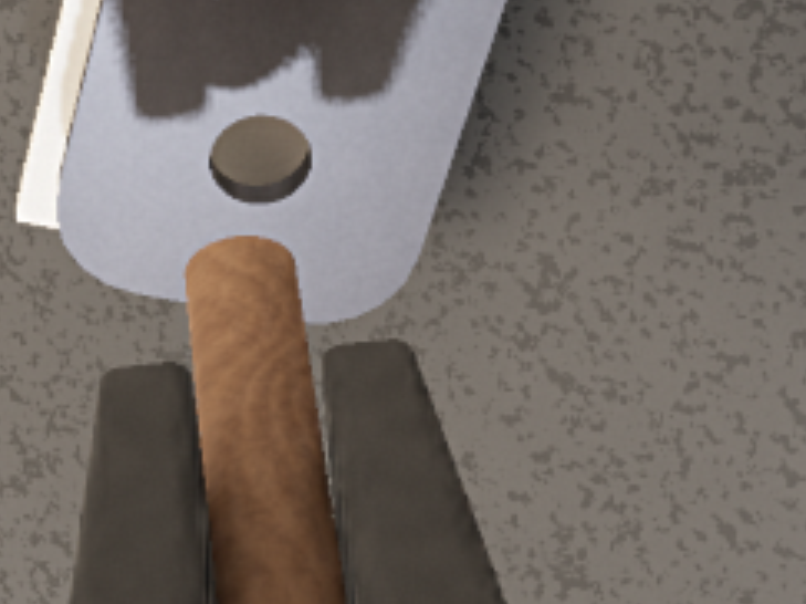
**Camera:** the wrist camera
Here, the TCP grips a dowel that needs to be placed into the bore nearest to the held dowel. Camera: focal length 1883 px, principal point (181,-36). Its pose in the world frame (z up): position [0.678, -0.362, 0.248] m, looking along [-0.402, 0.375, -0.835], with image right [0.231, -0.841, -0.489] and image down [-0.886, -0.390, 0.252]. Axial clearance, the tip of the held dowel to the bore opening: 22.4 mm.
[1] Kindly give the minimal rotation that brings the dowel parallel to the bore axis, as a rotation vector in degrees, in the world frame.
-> [-7, 15, 9]

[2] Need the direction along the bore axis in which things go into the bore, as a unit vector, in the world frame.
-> [0.00, 0.53, -0.85]

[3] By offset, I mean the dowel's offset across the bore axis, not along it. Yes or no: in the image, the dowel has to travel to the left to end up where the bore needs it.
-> No

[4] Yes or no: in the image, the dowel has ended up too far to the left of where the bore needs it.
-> Yes

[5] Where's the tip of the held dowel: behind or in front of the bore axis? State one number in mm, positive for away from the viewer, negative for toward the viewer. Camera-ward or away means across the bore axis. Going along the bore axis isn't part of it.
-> -3.5

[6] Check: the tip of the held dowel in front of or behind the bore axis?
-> In front

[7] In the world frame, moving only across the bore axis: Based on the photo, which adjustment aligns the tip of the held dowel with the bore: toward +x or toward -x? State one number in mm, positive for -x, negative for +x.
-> 2.3

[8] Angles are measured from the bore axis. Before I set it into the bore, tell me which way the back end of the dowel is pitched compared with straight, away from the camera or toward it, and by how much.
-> Away from the camera by 19°

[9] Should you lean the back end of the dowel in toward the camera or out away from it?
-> toward
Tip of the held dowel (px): (240,270)
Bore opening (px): (260,160)
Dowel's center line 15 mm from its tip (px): (260,433)
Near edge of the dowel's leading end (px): (236,236)
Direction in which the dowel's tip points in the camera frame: [-0.08, -0.69, 0.72]
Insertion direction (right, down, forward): [-0.03, -0.42, 0.91]
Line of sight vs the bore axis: 31°
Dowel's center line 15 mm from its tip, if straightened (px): (252,387)
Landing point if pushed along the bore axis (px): (225,130)
